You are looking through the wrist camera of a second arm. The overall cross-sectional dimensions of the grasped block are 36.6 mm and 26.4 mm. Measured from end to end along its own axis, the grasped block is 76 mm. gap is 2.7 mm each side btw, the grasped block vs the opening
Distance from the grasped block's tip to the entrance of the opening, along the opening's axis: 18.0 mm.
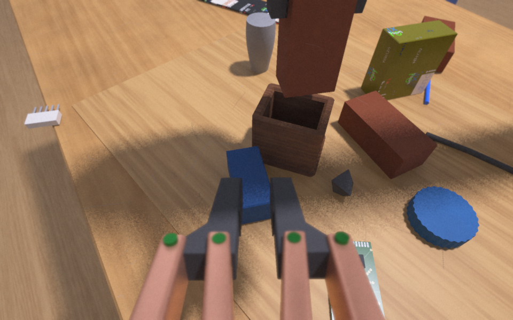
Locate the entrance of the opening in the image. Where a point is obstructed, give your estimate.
[294, 107]
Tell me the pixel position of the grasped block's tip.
[304, 84]
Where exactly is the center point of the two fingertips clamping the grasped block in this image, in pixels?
[314, 10]
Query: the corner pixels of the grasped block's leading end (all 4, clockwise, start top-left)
[276, 77], [321, 71], [333, 91], [285, 97]
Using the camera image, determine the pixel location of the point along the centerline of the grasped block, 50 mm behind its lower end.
[314, 13]
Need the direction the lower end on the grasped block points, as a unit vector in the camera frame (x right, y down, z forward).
[0.00, 0.63, 0.78]
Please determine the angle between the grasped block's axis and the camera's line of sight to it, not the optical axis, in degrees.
55°
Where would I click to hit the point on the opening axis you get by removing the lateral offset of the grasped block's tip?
[297, 88]
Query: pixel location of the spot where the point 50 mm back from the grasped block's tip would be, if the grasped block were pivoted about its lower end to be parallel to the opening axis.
[316, 14]
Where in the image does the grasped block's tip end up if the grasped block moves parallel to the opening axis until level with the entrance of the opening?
[300, 103]
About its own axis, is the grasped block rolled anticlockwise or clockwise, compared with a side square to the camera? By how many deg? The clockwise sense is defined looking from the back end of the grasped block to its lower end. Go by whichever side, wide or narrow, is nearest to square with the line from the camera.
Anticlockwise, 22°
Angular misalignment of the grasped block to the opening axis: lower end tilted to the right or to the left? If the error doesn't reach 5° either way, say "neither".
neither
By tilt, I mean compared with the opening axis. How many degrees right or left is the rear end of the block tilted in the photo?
2° left.
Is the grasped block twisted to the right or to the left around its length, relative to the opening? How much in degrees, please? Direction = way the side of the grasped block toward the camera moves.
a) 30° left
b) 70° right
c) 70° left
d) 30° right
d
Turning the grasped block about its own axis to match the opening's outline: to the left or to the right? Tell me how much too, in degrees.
Left, 30°
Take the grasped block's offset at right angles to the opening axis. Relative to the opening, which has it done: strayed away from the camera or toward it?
away
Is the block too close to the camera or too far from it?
Too far
